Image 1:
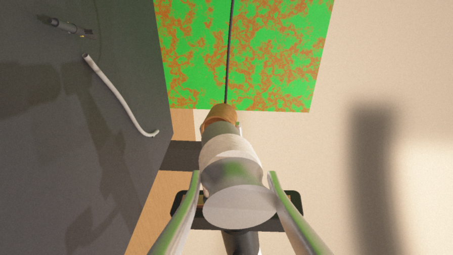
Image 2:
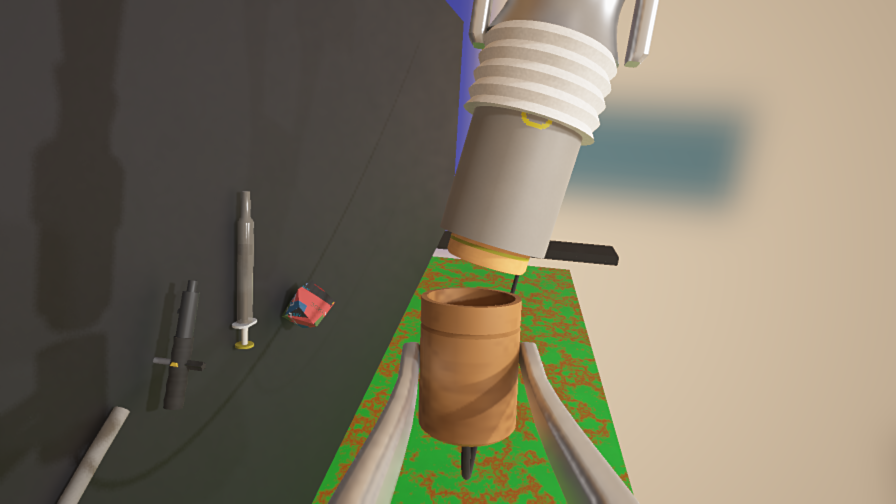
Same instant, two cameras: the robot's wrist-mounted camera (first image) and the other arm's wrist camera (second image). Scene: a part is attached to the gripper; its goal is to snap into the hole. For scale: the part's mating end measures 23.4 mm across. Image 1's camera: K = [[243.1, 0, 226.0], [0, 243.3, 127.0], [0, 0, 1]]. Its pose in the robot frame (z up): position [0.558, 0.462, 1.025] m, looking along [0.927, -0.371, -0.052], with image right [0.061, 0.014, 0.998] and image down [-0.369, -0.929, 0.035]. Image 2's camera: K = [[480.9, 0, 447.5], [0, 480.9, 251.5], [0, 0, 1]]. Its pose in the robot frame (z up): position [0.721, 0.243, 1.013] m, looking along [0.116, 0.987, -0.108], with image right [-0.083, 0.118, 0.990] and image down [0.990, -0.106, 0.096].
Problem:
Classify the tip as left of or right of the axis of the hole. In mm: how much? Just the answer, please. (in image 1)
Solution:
3 mm right
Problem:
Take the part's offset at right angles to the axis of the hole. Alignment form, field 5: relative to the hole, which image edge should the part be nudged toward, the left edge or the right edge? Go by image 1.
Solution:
Left edge
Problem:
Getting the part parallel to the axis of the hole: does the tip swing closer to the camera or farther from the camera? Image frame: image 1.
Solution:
Closer
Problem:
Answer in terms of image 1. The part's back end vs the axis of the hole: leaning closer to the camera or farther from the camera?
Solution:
Closer
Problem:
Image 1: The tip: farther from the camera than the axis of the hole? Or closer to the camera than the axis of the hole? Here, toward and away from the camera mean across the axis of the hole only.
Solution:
Closer
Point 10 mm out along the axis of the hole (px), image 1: (215, 136)
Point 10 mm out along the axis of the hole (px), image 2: (472, 262)
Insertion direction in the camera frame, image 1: [0.11, -0.37, 0.92]
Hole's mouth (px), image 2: (471, 296)
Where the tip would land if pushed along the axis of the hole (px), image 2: (483, 297)
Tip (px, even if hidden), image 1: (219, 136)
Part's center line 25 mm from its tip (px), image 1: (223, 149)
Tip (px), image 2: (485, 262)
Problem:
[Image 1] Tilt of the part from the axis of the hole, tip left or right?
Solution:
Left
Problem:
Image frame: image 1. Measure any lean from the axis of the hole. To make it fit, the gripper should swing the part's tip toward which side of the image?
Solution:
Right
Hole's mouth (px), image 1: (217, 131)
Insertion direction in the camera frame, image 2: [-0.03, 0.99, 0.11]
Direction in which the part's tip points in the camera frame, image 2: [-0.28, 0.95, 0.11]
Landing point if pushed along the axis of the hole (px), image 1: (221, 131)
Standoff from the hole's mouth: 10 mm
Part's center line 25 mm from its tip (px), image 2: (511, 178)
